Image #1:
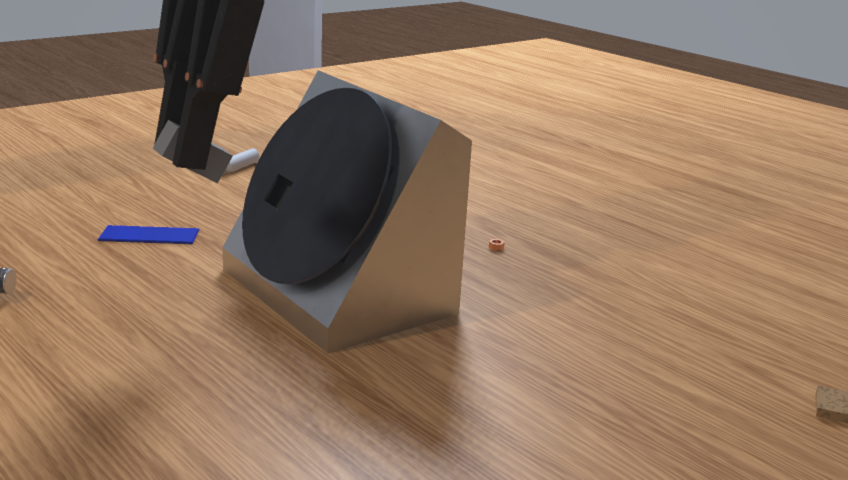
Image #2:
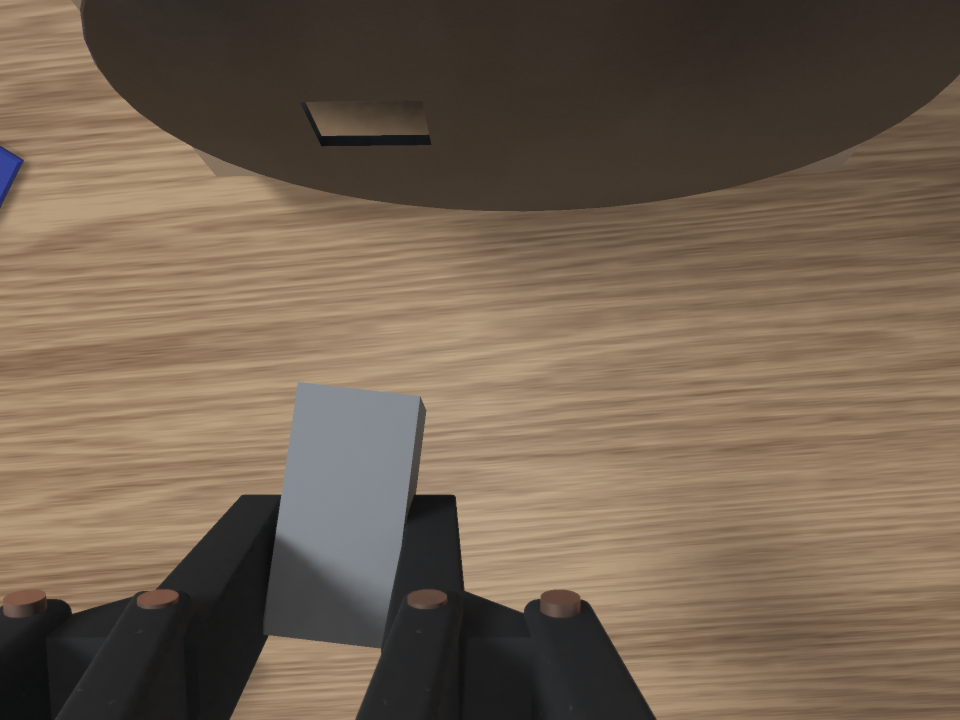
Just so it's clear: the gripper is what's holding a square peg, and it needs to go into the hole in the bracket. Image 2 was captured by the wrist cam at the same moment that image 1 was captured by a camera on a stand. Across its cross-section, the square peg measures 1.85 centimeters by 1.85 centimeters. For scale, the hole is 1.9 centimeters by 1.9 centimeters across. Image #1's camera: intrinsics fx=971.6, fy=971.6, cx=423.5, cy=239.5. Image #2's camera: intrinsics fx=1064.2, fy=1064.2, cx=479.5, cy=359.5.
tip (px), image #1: (219, 165)
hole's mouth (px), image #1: (278, 191)
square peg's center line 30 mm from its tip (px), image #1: (175, 143)
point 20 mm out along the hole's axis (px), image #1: (253, 179)
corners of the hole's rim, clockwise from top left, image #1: (278, 173), (293, 182), (278, 209), (263, 200)
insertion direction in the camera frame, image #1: [0.64, 0.34, 0.69]
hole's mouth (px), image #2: (368, 124)
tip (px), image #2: (365, 396)
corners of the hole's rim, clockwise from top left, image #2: (299, 101), (422, 100), (431, 145), (321, 146)
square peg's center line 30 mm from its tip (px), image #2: (339, 589)
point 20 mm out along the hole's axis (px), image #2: (366, 243)
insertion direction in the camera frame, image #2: [0.00, -0.99, 0.16]
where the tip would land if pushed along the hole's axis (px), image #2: (370, 128)
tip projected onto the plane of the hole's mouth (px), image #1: (277, 193)
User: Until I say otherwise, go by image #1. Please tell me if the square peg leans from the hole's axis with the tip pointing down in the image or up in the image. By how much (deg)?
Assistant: down, 1°
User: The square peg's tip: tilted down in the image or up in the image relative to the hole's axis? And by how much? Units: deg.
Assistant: down, 1°
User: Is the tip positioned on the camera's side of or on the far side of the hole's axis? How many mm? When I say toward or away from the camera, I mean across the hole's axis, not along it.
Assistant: far side, 0.1 mm
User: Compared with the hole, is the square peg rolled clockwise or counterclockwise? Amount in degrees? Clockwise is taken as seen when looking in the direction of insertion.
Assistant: clockwise, 2°
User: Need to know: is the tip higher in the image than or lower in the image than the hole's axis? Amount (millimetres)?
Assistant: lower, 1.7 mm
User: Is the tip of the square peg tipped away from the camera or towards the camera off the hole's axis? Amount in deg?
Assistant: towards, 7°
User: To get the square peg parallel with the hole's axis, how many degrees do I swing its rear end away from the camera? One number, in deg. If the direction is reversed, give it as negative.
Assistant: -7
